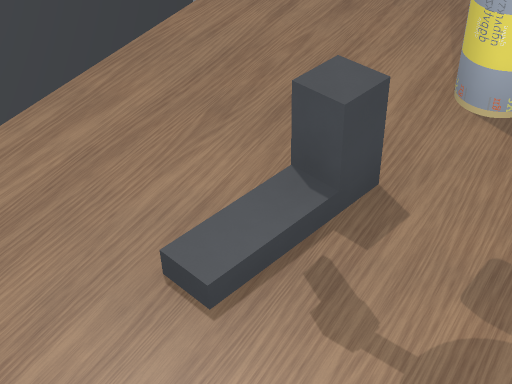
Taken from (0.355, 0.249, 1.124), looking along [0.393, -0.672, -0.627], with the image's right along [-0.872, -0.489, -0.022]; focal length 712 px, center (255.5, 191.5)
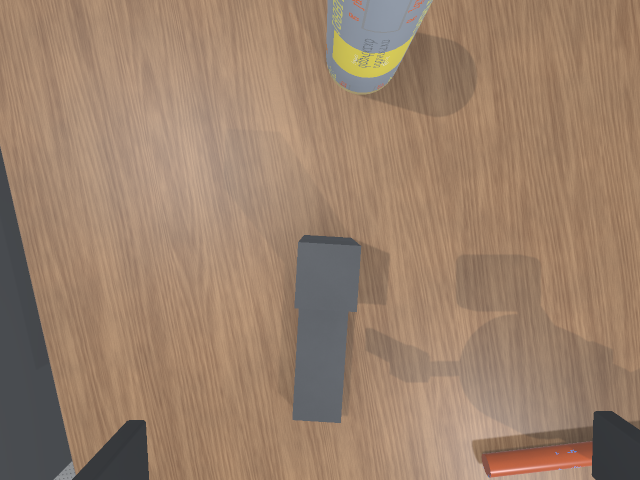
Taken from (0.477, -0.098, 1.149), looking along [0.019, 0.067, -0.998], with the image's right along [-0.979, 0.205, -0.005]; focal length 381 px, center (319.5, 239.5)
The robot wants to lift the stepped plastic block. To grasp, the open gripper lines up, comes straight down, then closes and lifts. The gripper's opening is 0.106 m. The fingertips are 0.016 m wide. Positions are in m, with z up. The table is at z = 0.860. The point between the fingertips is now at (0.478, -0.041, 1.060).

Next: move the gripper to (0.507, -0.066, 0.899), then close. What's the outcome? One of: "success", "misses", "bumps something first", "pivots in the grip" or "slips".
success

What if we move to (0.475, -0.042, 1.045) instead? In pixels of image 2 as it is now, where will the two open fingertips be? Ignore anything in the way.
(183, 409) and (562, 401)

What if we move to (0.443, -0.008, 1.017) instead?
(318, 441) and (615, 435)
